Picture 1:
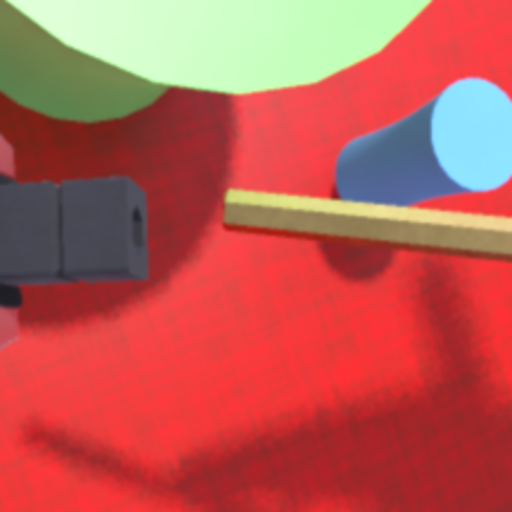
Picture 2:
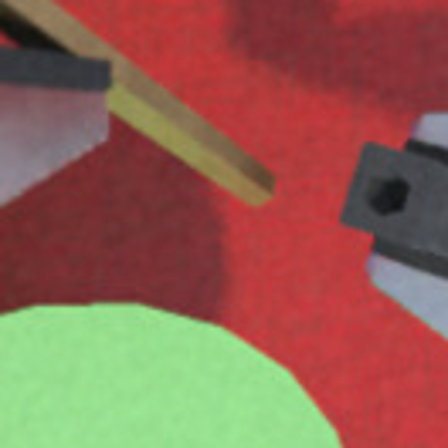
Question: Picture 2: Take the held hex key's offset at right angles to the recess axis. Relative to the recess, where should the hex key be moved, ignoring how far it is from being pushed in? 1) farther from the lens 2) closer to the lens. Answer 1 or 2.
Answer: 2

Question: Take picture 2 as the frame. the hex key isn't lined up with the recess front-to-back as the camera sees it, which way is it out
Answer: back, away from the camera

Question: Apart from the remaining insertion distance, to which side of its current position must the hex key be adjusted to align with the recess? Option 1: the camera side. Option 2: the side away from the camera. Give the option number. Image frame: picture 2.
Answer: 1

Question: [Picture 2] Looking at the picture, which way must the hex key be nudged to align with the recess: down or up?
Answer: Up

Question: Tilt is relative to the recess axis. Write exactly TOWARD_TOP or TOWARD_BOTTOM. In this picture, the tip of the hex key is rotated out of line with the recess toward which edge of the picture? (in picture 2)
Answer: TOWARD_BOTTOM

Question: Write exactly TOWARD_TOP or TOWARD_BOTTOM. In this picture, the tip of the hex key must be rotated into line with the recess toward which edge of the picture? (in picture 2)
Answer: TOWARD_TOP

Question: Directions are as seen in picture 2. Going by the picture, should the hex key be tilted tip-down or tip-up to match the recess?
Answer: tip-up

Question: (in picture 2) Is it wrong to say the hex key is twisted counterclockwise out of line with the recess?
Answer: No

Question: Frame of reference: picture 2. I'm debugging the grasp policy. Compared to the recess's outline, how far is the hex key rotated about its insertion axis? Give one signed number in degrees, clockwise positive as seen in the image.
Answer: -16°
